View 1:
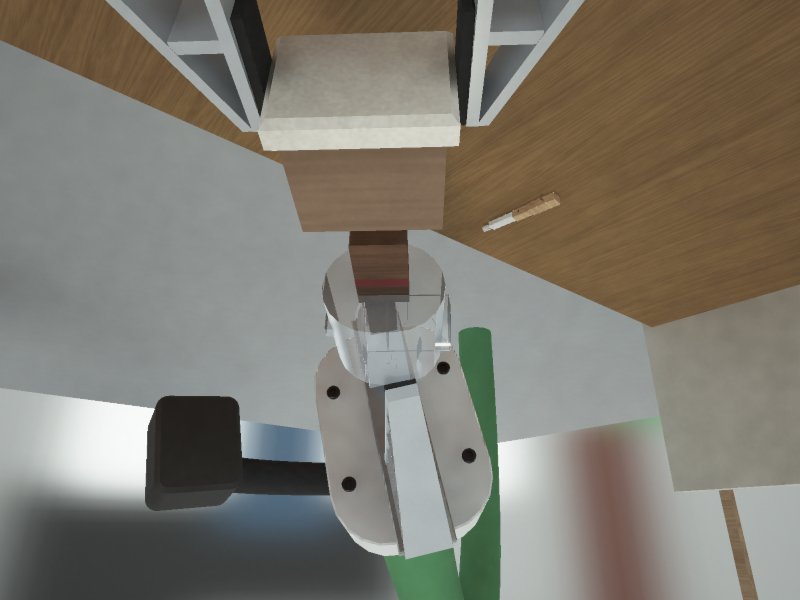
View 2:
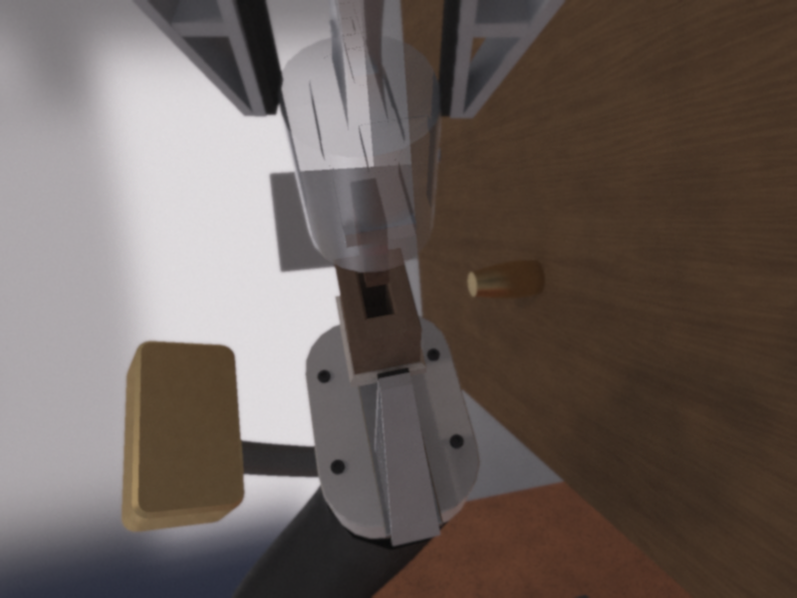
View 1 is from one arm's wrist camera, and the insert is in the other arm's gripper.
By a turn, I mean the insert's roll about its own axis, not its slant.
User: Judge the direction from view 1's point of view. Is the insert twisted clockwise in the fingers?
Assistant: Yes
